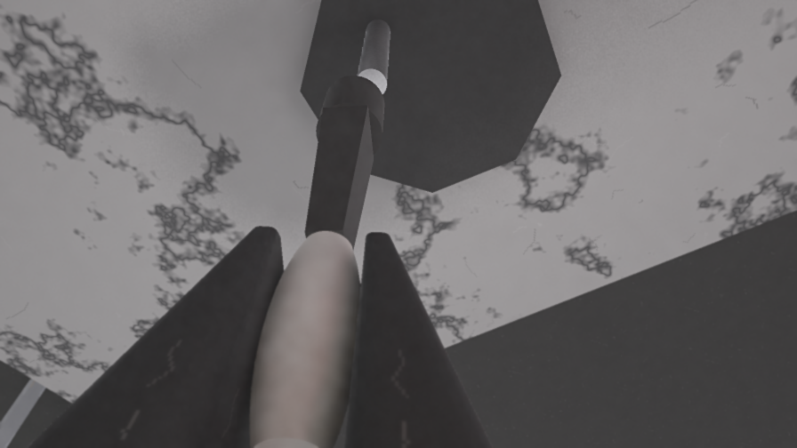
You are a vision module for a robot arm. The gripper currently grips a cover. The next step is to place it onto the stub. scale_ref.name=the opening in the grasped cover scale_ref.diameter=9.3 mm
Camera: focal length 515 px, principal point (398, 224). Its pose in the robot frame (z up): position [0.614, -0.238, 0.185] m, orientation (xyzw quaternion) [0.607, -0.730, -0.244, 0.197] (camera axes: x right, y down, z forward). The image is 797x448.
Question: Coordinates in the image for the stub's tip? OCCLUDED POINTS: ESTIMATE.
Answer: (371, 84)

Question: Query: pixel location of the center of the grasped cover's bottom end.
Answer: (354, 103)

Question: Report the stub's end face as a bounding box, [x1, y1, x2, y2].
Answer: [355, 68, 386, 98]

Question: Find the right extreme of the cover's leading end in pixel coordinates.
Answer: (384, 109)

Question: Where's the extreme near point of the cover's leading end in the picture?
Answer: (359, 75)

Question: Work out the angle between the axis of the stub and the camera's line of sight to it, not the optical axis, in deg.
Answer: 22

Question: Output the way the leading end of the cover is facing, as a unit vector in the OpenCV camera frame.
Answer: [0.01, -0.60, 0.80]

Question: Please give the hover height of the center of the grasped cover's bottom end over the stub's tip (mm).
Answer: 19.7

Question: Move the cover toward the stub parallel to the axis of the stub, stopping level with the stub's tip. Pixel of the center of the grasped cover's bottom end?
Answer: (360, 74)

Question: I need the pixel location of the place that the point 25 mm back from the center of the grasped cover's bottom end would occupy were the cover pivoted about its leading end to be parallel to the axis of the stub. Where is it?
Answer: (345, 153)

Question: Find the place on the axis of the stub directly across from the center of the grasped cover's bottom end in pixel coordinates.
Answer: (367, 113)

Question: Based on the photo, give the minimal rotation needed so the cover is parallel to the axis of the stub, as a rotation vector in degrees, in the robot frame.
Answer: [0, 0, 0]

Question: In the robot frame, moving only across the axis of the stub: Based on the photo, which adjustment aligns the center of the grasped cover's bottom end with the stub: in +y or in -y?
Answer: -y

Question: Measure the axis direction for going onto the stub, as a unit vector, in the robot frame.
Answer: [0.00, 0.00, -1.00]

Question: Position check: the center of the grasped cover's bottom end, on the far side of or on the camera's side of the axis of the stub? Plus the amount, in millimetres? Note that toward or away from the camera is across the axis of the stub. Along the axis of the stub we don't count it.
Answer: 2.0 mm to the camera's side
